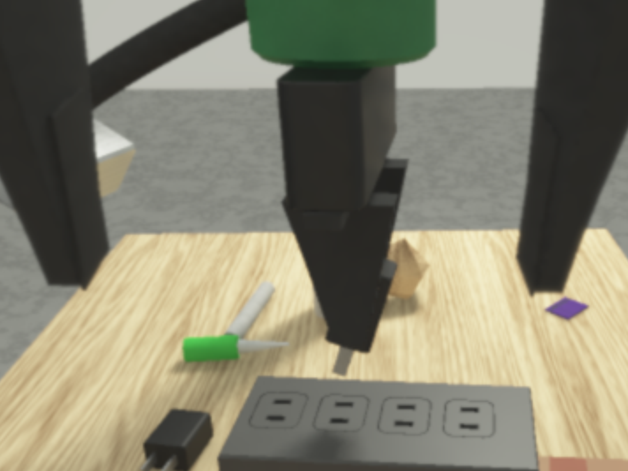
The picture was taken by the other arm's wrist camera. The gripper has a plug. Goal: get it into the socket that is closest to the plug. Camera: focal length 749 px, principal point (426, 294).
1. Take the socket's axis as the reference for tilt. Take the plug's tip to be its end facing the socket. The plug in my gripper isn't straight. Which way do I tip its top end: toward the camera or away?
Toward the camera.
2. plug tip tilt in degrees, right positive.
-18.3
